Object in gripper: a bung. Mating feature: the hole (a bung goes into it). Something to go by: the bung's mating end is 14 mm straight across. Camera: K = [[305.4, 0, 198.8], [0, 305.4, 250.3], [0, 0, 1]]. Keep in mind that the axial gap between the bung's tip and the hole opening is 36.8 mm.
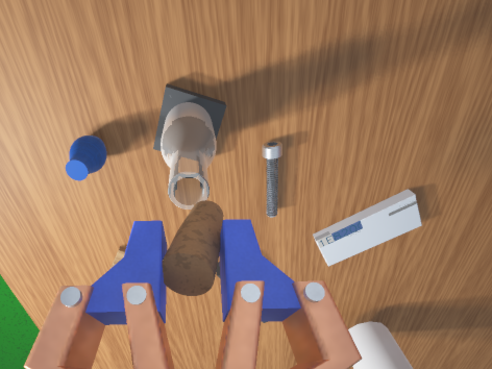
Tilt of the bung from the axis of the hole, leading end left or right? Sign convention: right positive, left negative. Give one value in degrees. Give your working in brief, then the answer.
Leading end at (207, 214)
30 mm back along its center line: (187, 271)
If it were straight, that would be at (212, 272)
The difference has a component of 24.9 px left
At about 3.75 px/mm, that's 24.9 / 3.75 = 6.6 mm
Its rear end leans asin(6.6 / 30) = 13° that way, so its leading end points right
Answer: 13
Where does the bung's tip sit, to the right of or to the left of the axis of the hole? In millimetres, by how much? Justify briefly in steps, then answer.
Leading end at (207, 214), hole at (188, 191)
Gap along the axis ≈ 36.8 mm
Pushed straight in, it lands at (203, 172)
Its miss has a component of 15.1 px right
Scale that way ≈ 2.23 px/mm
Offset = 15.1 / 2.23 = 6.8 mm
Answer: 6.8 mm right
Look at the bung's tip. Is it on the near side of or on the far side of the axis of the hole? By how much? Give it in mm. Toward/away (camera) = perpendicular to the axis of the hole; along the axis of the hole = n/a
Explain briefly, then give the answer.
Leading end at (207, 214), hole at (188, 191)
Gap along the axis ≈ 36.8 mm
Pushed straight in, it lands at (203, 172)
Its miss has a component of 18.4 px to the near side
Scale that way ≈ 2.08 px/mm
Offset = 18.4 / 2.08 = 8.8 mm
Answer: 8.8 mm to the near side
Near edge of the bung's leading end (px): (206, 200)
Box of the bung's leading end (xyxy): [191, 200, 223, 228]
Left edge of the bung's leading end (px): (191, 213)
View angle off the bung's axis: 32°
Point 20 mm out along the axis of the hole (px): (188, 213)
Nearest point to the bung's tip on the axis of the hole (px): (189, 237)
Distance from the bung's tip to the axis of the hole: 11.2 mm
